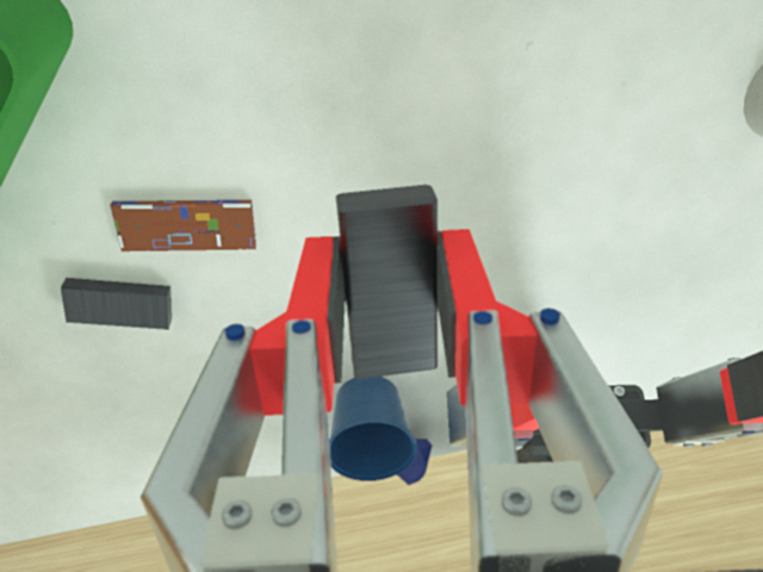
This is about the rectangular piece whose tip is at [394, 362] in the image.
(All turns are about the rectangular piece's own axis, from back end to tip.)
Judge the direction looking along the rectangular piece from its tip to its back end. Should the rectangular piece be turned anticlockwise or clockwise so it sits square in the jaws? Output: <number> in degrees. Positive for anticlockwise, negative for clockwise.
6

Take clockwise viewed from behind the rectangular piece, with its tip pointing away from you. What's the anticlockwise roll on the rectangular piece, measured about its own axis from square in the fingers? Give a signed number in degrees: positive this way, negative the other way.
6
